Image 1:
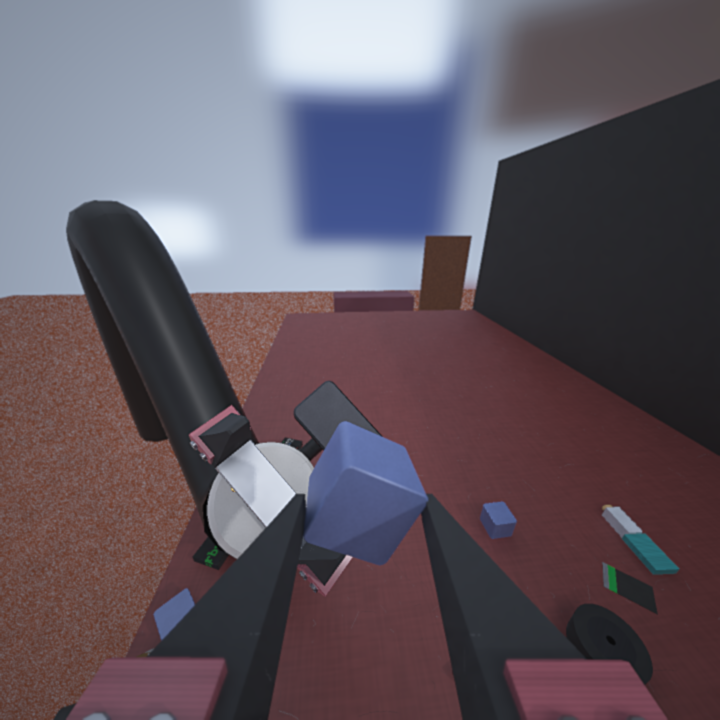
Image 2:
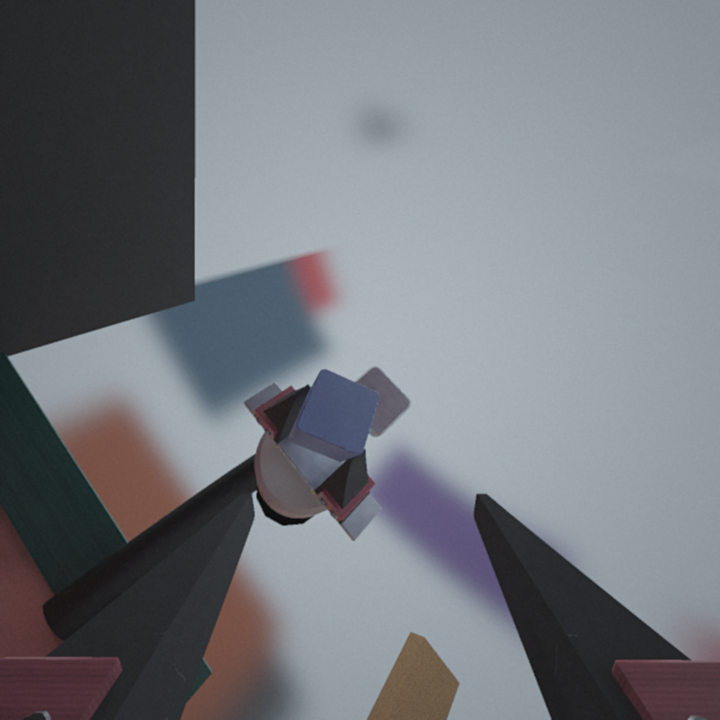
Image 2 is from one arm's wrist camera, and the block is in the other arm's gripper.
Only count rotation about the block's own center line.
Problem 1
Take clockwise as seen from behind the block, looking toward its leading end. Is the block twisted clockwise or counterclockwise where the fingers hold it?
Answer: clockwise

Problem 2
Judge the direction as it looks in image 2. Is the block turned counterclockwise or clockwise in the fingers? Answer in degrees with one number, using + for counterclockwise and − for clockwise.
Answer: 29.0

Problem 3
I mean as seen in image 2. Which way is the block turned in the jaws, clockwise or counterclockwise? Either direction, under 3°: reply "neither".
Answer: counterclockwise

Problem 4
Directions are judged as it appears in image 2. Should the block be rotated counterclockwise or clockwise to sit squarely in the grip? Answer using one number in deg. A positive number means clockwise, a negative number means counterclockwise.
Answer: 29.0
